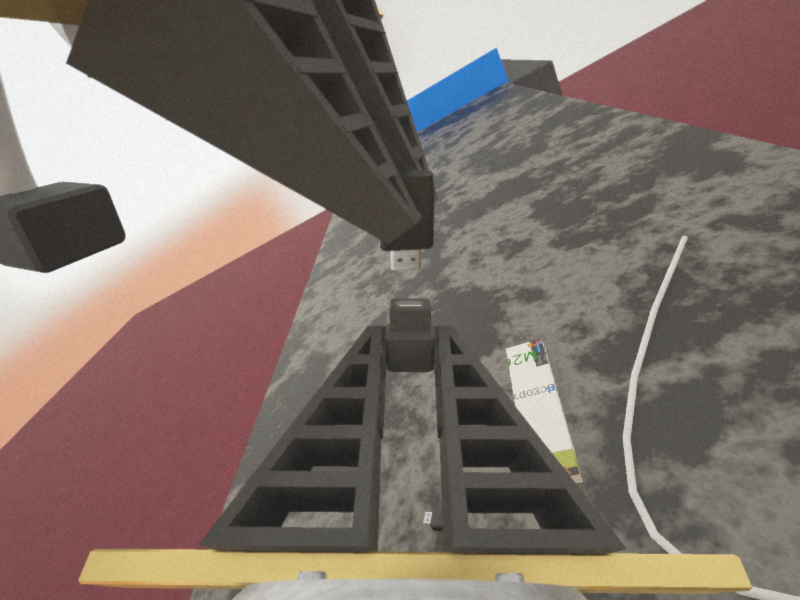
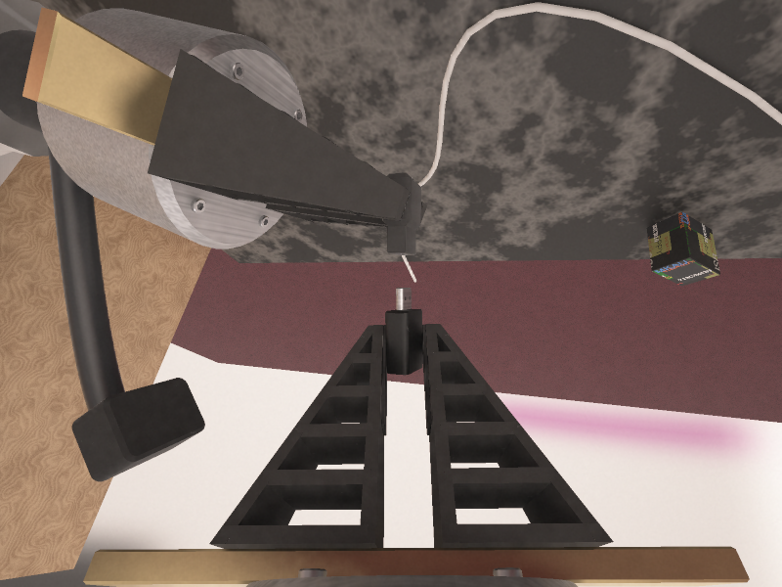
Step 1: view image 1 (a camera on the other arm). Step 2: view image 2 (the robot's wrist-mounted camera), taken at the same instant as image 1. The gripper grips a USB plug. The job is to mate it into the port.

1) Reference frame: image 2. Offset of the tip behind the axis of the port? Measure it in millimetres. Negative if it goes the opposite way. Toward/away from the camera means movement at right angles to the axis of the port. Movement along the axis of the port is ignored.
-1.4
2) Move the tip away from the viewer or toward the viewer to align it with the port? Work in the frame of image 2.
away
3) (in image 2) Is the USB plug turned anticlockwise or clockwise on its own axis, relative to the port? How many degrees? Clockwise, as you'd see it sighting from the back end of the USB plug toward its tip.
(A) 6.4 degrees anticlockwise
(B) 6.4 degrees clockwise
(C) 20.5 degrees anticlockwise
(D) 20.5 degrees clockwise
A
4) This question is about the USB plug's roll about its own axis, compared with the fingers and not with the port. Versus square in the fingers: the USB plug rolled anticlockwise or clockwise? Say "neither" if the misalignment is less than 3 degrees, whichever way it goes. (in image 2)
anticlockwise
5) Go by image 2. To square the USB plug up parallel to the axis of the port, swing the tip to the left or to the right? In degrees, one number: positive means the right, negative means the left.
2.2
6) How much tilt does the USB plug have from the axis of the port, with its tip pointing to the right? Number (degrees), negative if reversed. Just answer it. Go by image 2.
-2.2
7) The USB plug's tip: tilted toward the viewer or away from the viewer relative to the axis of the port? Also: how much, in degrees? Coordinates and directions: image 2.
away, 1.3 degrees
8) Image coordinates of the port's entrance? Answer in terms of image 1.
(410, 303)
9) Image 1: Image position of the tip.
(406, 268)
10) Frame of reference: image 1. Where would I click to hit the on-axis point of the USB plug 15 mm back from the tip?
(405, 216)
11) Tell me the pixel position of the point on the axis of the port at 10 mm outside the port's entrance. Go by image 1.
(410, 273)
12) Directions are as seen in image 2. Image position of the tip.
(403, 287)
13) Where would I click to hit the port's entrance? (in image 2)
(401, 254)
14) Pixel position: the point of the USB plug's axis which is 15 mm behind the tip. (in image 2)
(404, 335)
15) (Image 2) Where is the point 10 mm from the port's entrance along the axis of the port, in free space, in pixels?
(401, 285)
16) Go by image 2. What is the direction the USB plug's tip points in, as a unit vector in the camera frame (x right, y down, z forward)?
[-0.02, -1.00, 0.00]
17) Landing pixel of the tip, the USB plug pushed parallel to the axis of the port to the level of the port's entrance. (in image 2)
(404, 253)
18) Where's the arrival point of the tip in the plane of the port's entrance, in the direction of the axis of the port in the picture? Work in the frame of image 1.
(406, 301)
